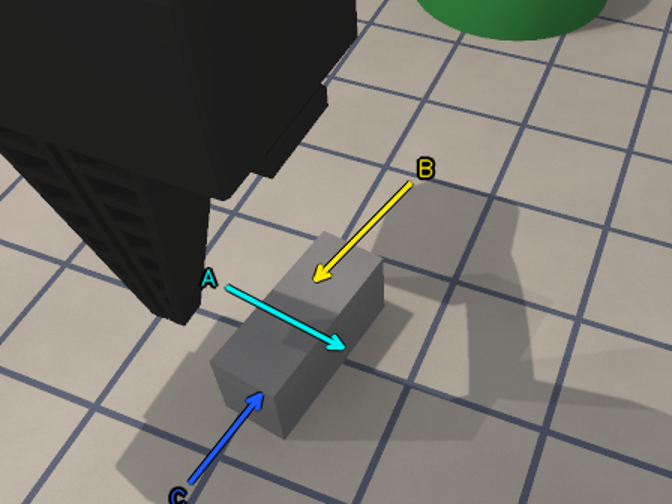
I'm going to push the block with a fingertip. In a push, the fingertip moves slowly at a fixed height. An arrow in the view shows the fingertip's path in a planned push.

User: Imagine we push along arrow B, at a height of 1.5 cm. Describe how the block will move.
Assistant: It slides, and turns counterclockwise by about 10° (seen from above).
